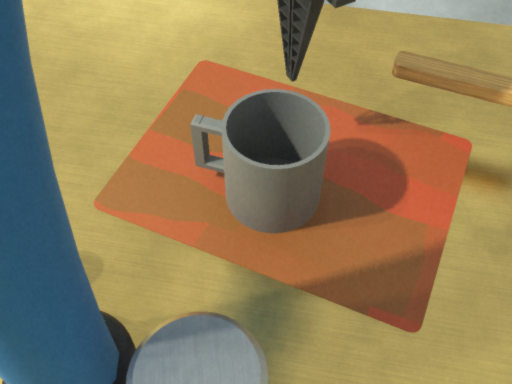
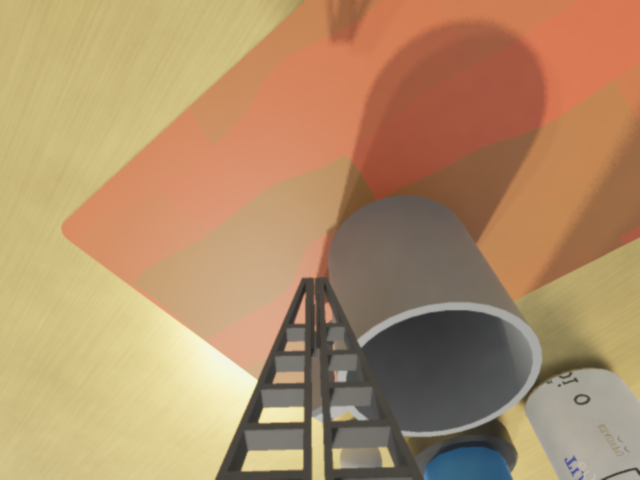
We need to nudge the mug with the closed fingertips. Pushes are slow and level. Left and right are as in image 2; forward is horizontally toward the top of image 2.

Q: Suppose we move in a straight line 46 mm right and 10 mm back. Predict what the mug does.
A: It slides, and turns clockwise by about 20° (seen from above).

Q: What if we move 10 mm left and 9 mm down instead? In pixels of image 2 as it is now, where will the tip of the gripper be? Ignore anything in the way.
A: [287, 268]

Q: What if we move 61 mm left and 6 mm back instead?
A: [150, 296]

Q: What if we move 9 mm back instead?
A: [314, 299]

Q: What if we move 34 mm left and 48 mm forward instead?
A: [199, 158]

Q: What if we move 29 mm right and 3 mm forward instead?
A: [393, 273]

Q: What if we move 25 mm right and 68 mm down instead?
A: [362, 198]

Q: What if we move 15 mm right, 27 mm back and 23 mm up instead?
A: [357, 381]

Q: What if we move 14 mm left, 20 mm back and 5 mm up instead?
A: [278, 331]
